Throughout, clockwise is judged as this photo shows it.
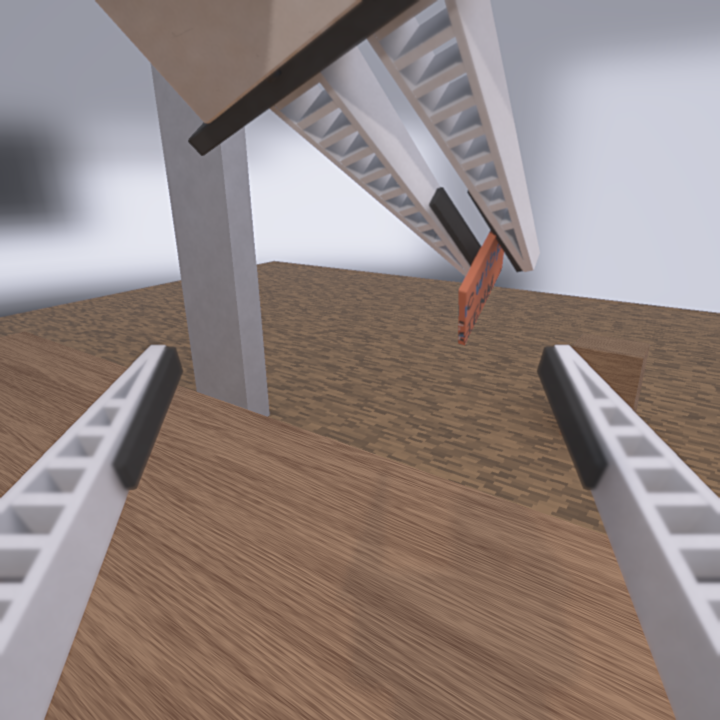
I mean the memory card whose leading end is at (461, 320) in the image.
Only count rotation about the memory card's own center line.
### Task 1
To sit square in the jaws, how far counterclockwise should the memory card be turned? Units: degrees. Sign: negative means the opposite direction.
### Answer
31
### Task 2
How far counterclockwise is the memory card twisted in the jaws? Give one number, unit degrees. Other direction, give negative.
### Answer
-31
